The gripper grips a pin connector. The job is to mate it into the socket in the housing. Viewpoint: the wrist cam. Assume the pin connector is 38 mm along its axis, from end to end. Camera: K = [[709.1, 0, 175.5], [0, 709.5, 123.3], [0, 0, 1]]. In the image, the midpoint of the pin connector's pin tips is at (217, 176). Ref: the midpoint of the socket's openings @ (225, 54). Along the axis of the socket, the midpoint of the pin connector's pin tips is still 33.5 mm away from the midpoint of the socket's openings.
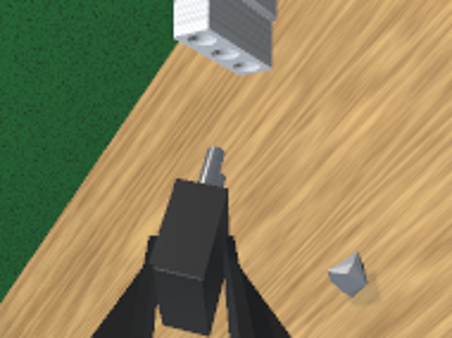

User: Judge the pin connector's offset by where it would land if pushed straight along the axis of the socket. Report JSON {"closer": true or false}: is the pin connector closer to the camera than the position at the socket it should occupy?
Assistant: {"closer": false}
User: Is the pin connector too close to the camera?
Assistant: No.
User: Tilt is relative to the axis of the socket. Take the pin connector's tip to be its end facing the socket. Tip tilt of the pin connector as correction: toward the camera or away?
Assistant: As correction, the tip should be tilted 20° toward the camera.
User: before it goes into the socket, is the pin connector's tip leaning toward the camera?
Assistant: no
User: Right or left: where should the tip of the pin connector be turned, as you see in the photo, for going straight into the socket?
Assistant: left
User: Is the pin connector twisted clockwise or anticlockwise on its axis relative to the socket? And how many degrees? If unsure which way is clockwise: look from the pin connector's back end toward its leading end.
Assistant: Clockwise, 27 degrees
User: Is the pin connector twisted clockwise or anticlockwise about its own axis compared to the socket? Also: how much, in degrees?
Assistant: Clockwise, 27 degrees
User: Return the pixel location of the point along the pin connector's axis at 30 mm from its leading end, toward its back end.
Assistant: (189, 275)
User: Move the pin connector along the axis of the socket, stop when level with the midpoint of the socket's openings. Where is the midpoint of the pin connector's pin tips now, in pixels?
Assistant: (219, 60)
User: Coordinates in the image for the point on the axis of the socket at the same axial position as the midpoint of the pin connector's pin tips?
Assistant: (223, 172)
